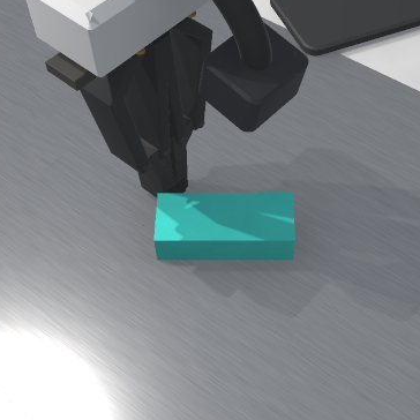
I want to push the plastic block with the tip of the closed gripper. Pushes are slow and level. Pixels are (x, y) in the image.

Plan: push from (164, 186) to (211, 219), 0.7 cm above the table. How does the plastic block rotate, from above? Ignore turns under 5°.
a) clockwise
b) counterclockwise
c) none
b
